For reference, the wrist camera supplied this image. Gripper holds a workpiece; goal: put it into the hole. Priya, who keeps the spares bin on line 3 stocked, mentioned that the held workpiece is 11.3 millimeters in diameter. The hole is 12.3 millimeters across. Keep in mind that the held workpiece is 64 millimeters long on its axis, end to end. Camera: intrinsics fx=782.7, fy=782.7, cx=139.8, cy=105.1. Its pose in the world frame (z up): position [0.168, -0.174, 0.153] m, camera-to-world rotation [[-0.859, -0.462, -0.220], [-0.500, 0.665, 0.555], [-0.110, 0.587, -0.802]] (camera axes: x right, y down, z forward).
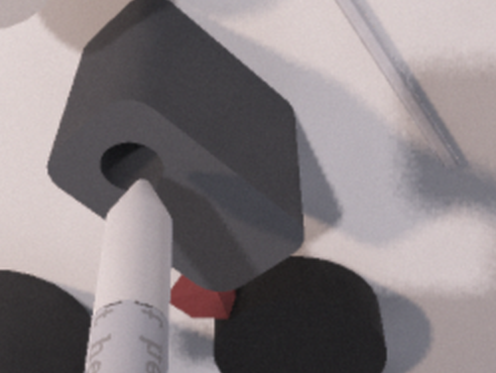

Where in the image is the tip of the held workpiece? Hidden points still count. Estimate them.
[142, 185]
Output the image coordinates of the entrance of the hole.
[131, 167]
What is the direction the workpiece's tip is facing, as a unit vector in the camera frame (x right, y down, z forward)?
[0.06, -0.56, 0.83]
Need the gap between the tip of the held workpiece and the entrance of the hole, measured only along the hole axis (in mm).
9
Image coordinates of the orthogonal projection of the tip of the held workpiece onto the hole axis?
[126, 198]
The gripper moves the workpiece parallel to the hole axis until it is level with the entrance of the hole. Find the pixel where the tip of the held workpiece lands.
[147, 155]
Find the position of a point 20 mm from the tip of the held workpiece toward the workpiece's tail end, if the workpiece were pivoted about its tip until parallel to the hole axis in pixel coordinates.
[128, 269]
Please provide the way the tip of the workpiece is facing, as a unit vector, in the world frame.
[0.03, 0.06, -1.00]
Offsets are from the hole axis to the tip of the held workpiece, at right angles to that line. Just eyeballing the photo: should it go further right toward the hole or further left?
It should go further left.
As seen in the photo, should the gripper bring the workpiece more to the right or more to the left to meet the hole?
It should bring it more to the left.
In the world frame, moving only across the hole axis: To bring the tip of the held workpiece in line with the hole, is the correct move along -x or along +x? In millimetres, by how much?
1 mm +x
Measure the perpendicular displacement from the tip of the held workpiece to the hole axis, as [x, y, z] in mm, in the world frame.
[0.9, 4.4, 0.0]
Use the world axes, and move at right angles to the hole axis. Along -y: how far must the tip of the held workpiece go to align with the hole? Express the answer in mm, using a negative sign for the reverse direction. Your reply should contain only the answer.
-4
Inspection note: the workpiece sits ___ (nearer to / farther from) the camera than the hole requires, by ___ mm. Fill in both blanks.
Nearer to, 4 mm
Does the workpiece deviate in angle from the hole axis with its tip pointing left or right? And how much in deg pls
3 degrees left
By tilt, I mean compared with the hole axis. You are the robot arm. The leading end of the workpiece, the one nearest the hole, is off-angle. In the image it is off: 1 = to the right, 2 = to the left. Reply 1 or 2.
2
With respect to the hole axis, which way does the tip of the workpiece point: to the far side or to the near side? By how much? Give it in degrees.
2 degrees to the far side
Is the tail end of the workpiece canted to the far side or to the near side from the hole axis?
Near side
